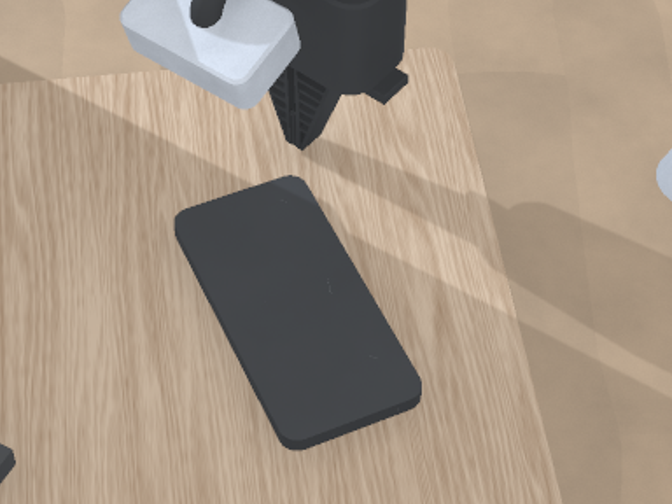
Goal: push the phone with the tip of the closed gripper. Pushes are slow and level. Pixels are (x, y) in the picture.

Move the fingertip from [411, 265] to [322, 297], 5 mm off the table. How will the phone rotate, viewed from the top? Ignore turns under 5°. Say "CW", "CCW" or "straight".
straight

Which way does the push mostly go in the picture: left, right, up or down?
left
